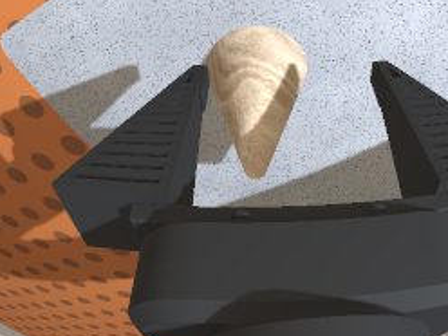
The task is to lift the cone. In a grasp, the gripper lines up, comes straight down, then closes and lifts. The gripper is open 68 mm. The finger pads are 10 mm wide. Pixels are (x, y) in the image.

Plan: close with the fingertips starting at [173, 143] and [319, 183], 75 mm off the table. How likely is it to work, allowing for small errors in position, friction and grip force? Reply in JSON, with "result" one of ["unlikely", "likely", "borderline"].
{"result": "borderline"}
